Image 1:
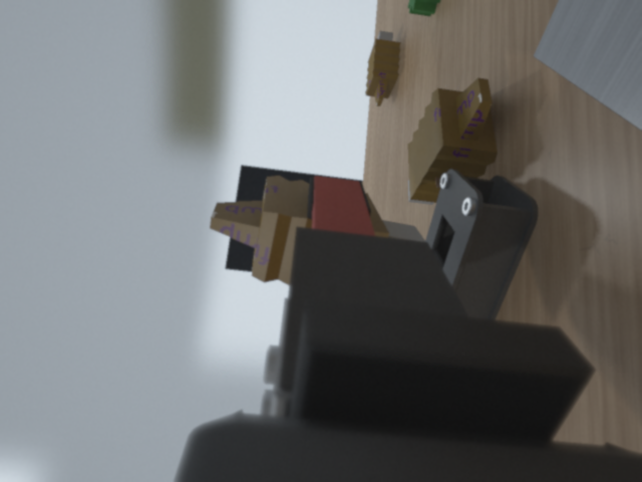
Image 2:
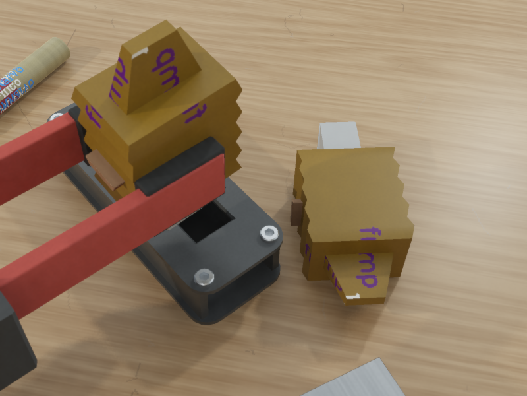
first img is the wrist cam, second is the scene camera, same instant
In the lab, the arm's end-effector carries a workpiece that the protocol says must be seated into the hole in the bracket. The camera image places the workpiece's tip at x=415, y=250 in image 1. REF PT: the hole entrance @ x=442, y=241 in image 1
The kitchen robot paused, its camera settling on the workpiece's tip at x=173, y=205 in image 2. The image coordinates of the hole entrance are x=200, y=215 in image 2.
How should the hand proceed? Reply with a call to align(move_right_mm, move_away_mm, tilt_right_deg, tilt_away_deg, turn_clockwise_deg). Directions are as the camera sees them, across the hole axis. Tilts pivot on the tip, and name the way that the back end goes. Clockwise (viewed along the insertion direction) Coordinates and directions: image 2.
align(8.8, 5.3, 1, 7, 0)
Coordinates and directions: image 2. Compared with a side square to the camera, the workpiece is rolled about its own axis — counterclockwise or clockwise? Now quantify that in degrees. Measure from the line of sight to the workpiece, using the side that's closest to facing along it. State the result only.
counterclockwise, 29.9°
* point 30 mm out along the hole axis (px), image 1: x=370, y=232
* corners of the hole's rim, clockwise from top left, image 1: x=442, y=216, x=454, y=232, x=442, y=267, x=432, y=248
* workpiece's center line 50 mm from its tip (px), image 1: x=286, y=227
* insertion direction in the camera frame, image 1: [0.99, 0.12, 0.06]
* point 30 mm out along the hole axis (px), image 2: x=197, y=156
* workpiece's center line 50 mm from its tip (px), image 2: x=159, y=107
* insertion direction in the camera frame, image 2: [-0.02, 0.63, 0.78]
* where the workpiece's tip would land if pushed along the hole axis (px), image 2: x=175, y=230
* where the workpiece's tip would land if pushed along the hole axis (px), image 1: x=450, y=254
